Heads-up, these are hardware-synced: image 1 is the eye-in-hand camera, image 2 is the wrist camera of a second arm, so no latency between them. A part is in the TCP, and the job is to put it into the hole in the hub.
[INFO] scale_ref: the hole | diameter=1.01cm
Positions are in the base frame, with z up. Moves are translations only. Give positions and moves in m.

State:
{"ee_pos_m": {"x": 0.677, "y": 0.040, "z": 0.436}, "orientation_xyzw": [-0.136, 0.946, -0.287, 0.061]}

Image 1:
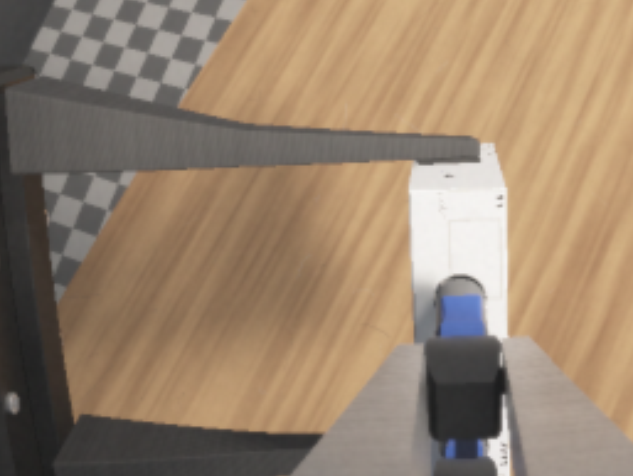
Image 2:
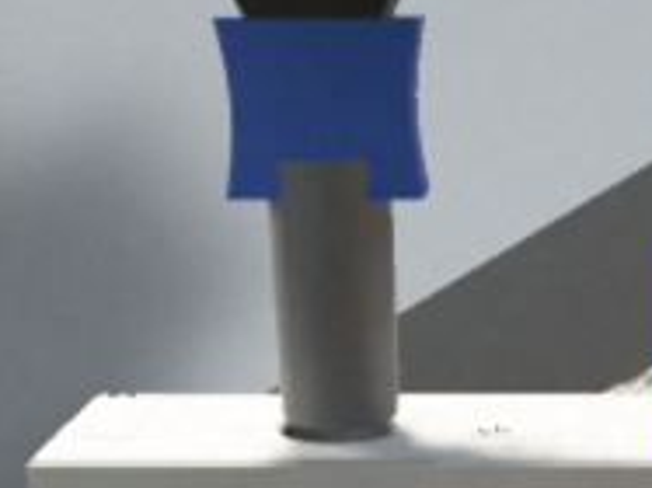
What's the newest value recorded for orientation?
[-0.136, 0.946, -0.287, 0.061]
